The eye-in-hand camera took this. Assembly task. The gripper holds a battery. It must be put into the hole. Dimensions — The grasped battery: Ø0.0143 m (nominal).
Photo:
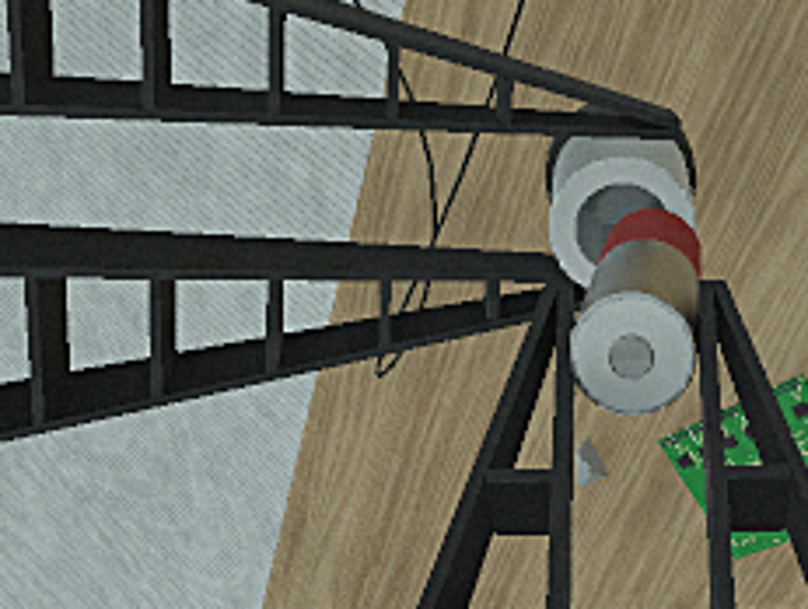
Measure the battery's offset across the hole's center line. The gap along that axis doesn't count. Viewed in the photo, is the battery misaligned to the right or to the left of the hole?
Right
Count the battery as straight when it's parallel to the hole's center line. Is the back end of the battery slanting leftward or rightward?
It slants leftward.
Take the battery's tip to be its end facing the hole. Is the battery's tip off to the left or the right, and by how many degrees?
The right, 4°
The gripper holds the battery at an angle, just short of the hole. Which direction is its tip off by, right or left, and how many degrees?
Right, 4 degrees
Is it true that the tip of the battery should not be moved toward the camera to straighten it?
No
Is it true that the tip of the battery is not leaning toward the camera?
Yes
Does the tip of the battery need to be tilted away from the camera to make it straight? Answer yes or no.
no
